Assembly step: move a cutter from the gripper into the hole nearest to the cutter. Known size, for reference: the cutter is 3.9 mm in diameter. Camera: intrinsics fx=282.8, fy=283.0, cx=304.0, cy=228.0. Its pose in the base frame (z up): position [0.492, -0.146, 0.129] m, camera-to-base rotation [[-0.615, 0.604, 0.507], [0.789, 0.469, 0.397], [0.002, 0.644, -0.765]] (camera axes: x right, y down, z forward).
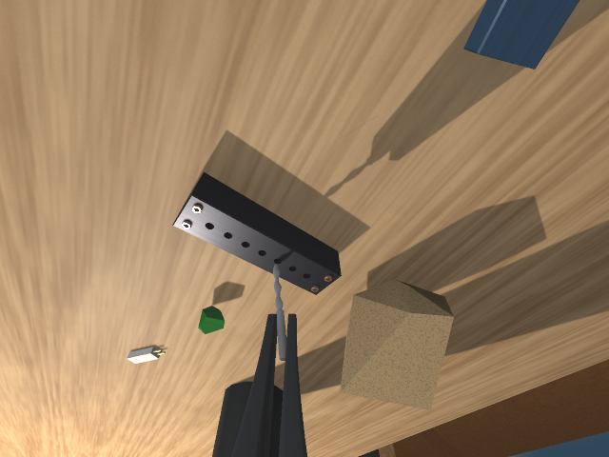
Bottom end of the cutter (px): (276, 266)
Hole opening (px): (277, 261)
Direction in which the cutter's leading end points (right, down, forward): [-0.14, -0.68, 0.72]
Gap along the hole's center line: 2.3 mm
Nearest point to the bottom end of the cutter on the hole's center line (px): (277, 264)
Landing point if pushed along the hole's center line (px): (276, 263)
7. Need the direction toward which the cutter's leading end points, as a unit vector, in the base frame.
[0.04, -0.14, -0.99]
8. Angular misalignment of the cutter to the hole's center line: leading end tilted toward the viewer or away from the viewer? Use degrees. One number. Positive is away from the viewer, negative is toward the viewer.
-2
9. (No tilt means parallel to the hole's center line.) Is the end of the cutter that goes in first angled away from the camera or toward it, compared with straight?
toward
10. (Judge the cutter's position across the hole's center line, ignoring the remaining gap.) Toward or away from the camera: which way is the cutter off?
Away from the camera
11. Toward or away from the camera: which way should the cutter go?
Toward the camera
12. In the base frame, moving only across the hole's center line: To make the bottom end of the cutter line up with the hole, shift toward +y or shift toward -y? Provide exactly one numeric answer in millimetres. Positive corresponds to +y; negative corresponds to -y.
-0.2
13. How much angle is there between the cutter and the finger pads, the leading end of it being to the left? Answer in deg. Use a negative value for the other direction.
8
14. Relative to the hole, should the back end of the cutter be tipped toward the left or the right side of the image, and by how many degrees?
Toward the left side, 8 degrees
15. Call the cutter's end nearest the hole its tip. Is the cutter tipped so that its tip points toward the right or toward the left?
Its tip points toward the left.
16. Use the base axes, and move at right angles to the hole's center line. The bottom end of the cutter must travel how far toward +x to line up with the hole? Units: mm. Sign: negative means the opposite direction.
-1.8
